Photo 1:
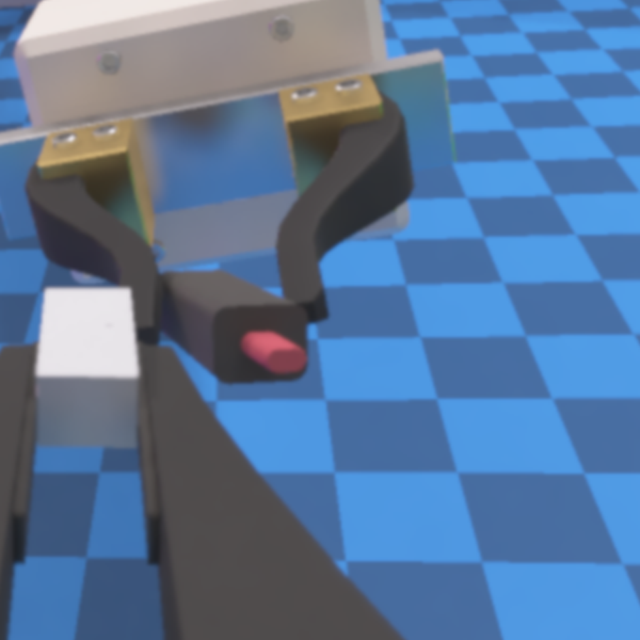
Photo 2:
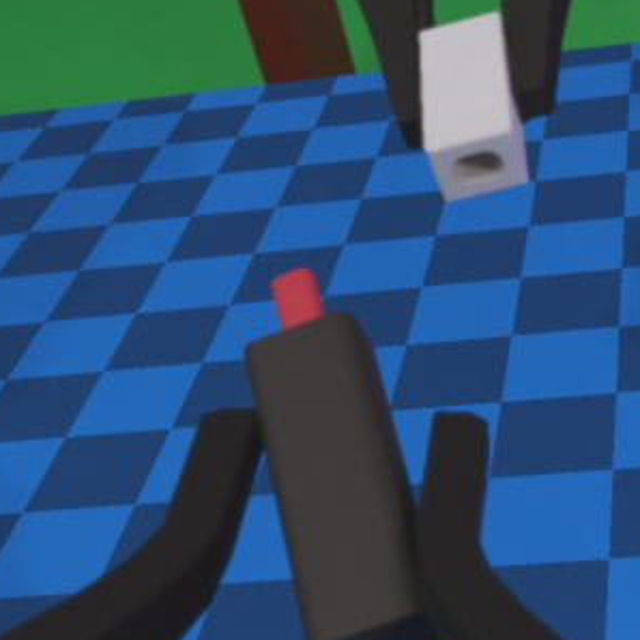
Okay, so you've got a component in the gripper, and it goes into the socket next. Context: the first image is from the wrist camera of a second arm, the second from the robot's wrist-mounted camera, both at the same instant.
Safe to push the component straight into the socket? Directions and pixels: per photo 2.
Not yet. Swing the component's back end 12° to the left and 9° nearer to the camera, pivoting on its tip. Move the component 20.8 mm to the right and 14.6 mm nearer to the camera. Then guide it straight in.

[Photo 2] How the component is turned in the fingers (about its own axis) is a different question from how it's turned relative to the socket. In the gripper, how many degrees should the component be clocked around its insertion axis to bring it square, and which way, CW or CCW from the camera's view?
10° CW

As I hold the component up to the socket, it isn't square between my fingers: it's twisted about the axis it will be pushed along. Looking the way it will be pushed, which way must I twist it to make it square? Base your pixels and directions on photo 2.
Clockwise

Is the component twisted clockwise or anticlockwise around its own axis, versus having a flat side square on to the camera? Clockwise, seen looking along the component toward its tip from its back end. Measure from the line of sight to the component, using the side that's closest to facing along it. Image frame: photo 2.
Anticlockwise
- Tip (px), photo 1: (286, 360)
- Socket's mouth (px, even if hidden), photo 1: (87, 318)
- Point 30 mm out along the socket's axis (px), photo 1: (87, 238)
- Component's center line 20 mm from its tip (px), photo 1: (240, 331)
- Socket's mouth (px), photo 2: (477, 167)
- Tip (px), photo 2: (293, 280)
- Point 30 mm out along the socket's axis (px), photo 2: (492, 357)
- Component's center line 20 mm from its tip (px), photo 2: (327, 420)
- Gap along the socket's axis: 2.9 mm
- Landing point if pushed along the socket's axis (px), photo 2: (294, 263)
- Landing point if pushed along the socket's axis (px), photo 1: (290, 370)

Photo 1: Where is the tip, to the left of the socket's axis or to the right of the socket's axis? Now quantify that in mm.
22.4 mm right

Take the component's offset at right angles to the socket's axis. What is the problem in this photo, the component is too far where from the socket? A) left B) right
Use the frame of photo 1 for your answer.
B
